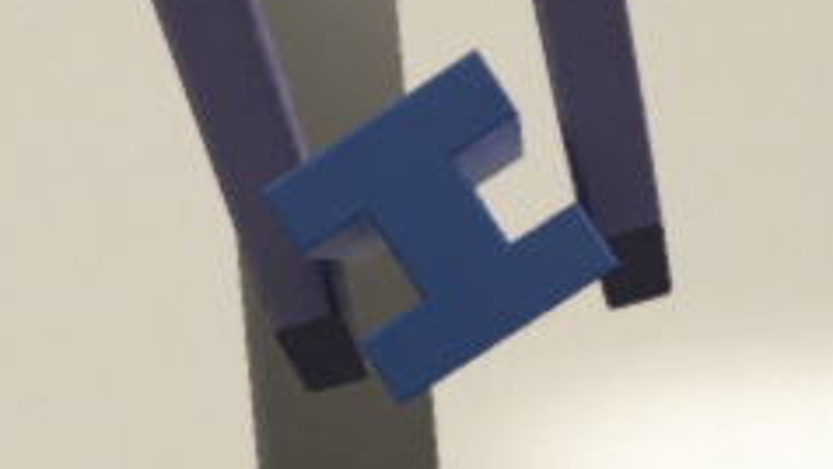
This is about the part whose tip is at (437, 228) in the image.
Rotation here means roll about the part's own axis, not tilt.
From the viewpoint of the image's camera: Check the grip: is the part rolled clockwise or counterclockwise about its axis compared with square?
counterclockwise
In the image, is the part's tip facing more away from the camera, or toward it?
toward
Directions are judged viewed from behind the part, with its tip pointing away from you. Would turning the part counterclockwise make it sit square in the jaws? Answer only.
yes
